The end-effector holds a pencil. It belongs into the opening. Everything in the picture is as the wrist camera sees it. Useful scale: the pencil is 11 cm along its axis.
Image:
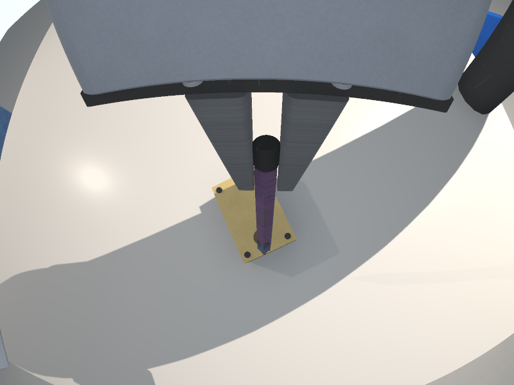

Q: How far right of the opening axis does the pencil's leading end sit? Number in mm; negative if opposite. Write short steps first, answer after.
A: Leading end at [264, 254], opening at [261, 236]
Gap along the axis ≈ 21.4 mm
Pushed straight in, it lands at [266, 253]
Its miss has a component of 5.2 px right
Scale that way ≈ 1.24 px/mm
Offset = 5.2 / 1.24 = 4.2 mm
So: 4.2
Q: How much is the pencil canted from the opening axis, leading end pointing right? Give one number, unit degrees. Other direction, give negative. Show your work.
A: Leading end at [264, 254]
50 mm back along its center line: [264, 223]
If it were straight, that would be at [254, 256]
The difference has a component of 9.2 px right
At about 1.89 px/mm, that's 9.2 / 1.89 = 4.9 mm
Its back end leans asin(4.9 / 50) = 6° that way, so its leading end points left
So: -6
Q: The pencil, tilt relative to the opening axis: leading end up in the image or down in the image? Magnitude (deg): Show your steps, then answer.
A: Leading end at [264, 254]
50 mm back along its center line: [264, 223]
If it were straight, that would be at [254, 256]
The difference has a component of 32.9 px up in the image
At about 1.88 px/mm, that's 32.9 / 1.88 = 17.5 mm
Its back end leans asin(17.5 / 50) = 20° that way, so its leading end points down in the image
So: down, 20°
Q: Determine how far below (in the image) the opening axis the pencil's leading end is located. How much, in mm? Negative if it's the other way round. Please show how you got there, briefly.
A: Leading end at [264, 254], opening at [261, 236]
Gap along the axis ≈ 21.4 mm
Pushed straight in, it lands at [266, 253]
Its miss has a component of 17.1 px down in the image
Scale that way ≈ 1.23 px/mm
Offset = 17.1 / 1.23 = 13.9 mm
So: 13.9
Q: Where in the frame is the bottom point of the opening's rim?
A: [261, 244]
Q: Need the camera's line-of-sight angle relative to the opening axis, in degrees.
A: 7°
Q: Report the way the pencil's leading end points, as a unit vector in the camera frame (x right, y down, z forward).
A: [0.02, 0.56, 0.83]
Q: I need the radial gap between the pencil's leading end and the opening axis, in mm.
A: 14.5 mm
